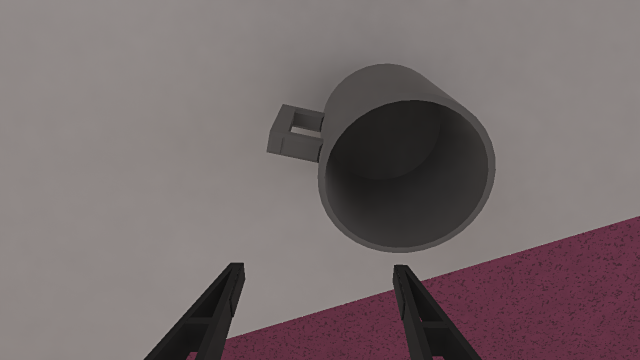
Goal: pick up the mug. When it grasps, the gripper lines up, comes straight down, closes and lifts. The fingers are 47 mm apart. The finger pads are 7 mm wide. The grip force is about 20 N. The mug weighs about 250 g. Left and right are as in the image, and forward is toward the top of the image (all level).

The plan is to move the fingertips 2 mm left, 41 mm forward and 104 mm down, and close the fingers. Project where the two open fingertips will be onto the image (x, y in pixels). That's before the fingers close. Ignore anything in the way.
(274, 81) and (364, 81)

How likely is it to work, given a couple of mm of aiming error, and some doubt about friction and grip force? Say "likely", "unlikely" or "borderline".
unlikely
